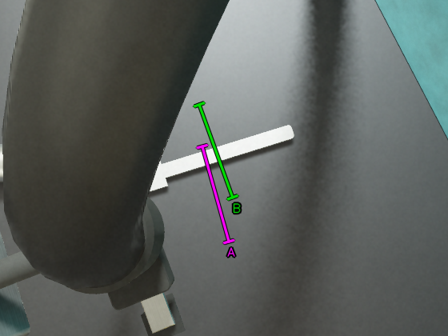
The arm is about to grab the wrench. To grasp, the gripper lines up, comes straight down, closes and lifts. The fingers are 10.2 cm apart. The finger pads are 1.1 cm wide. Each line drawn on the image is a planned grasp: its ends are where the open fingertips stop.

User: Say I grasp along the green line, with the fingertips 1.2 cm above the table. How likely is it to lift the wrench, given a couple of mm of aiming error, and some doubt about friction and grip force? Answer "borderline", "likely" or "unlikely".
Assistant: unlikely
